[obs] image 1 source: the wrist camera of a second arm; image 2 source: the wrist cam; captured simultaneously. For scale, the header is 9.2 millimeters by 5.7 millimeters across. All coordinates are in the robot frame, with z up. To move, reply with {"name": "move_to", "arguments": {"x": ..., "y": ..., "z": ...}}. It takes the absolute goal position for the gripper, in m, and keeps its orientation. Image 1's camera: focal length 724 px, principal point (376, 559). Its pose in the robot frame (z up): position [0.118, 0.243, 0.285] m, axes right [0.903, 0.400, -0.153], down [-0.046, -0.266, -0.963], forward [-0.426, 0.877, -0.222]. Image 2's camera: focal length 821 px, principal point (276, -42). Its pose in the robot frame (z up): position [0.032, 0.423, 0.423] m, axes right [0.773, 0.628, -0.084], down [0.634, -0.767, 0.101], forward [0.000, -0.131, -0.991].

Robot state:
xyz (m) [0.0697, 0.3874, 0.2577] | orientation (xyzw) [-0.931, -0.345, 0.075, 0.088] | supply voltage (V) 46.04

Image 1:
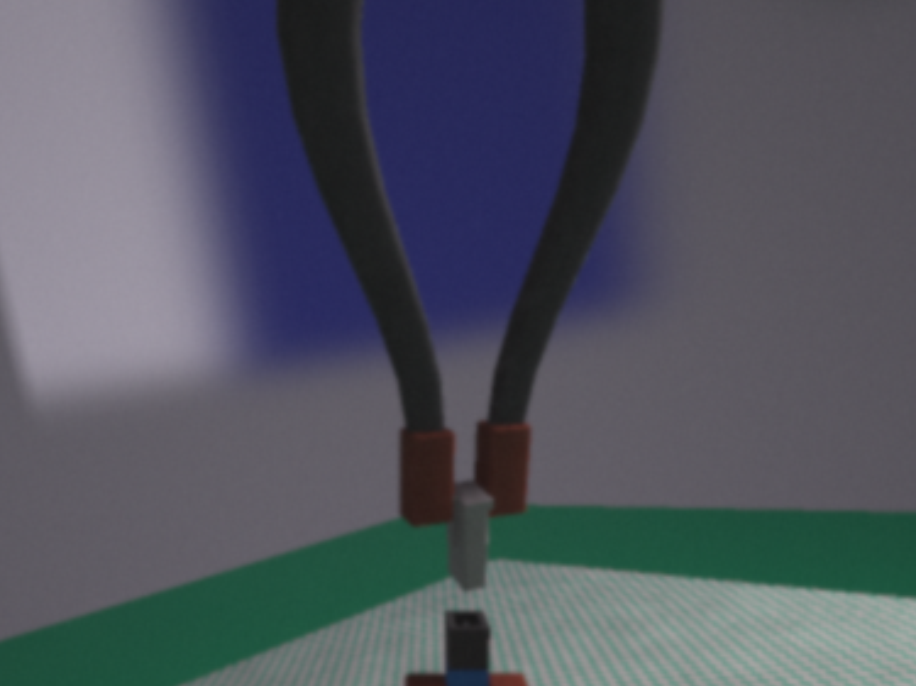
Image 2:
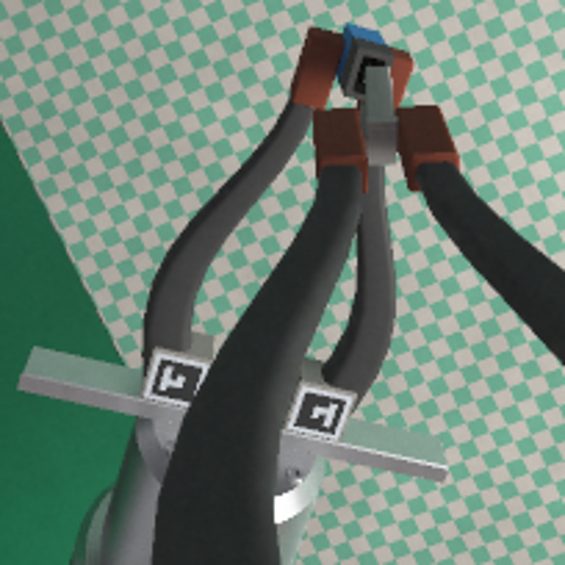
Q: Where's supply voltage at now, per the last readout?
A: 46.04 V
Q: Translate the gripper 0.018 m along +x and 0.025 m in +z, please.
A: {"name": "move_to", "arguments": {"x": 0.0877, "y": 0.3874, "z": 0.2827}}
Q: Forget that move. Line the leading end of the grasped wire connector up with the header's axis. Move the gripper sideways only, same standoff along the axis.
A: {"name": "move_to", "arguments": {"x": 0.0702, "y": 0.3861, "z": 0.2577}}
